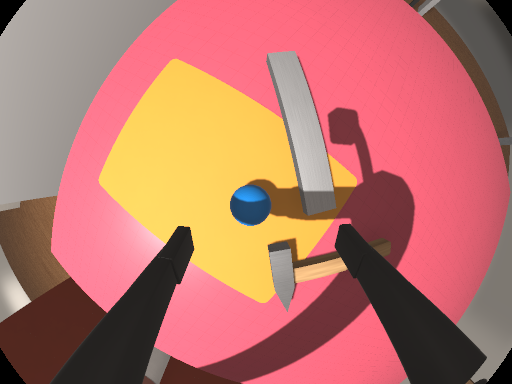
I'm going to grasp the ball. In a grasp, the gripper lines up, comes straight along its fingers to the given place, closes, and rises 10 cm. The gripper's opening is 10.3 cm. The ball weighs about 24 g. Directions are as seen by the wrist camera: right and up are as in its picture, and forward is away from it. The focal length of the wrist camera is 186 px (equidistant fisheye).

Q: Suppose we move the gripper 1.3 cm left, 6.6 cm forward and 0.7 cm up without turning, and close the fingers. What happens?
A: It's held firmly, and lifts cleanly.

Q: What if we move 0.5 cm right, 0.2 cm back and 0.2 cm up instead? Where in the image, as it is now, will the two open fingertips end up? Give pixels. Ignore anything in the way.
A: [198, 236] and [343, 233]

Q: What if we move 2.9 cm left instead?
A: [157, 235] and [298, 238]

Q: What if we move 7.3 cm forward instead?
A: [214, 222] and [309, 221]

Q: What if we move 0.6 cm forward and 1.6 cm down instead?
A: [196, 257] and [331, 254]
